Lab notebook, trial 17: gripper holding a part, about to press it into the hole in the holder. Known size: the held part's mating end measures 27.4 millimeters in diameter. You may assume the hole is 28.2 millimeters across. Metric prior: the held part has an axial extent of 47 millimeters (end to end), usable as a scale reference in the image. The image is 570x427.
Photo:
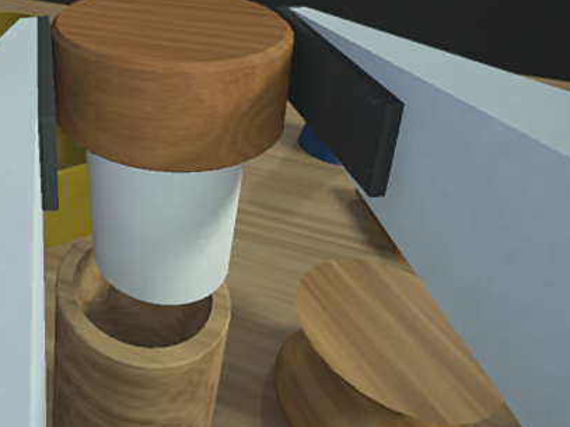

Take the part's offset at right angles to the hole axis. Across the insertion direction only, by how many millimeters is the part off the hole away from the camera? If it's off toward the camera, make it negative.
-3.6 mm
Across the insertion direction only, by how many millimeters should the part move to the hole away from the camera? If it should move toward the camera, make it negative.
+3.6 mm
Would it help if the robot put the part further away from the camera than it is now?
Yes
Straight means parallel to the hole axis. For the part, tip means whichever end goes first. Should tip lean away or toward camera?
away
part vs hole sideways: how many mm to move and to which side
2.8 mm, left
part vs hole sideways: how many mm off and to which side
2.8 mm, right
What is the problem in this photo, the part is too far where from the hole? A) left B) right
B
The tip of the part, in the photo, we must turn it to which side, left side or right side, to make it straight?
left
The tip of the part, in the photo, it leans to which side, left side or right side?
right
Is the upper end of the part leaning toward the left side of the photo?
Yes
